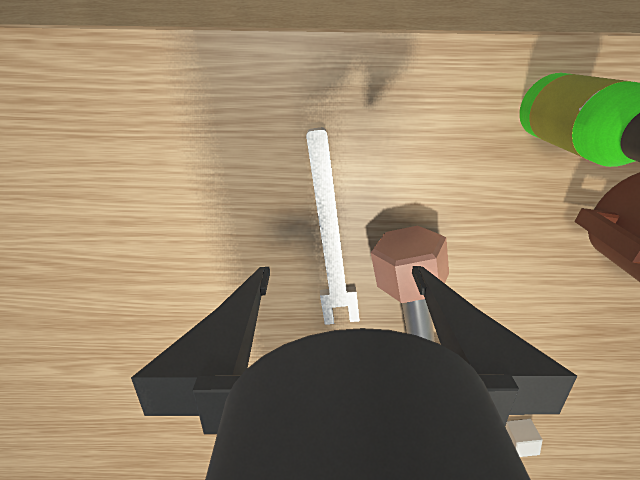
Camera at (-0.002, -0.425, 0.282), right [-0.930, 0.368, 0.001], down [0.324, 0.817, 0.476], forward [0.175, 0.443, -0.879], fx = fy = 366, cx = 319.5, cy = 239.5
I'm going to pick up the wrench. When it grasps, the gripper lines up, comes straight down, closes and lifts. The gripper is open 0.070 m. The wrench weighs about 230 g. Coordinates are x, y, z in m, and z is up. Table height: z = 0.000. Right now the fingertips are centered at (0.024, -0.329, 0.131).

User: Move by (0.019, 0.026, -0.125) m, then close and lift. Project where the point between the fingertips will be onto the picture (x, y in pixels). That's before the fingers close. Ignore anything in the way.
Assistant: (323, 219)

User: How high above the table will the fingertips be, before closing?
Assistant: 0.006 m

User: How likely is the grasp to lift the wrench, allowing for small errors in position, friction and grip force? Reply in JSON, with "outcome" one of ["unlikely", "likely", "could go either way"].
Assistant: {"outcome": "likely"}

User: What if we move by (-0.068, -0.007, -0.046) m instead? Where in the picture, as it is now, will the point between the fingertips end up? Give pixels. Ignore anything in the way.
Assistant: (446, 177)

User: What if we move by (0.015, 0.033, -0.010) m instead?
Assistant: (334, 314)

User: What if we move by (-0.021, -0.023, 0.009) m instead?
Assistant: (369, 224)

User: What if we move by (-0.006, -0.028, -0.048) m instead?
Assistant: (330, 181)
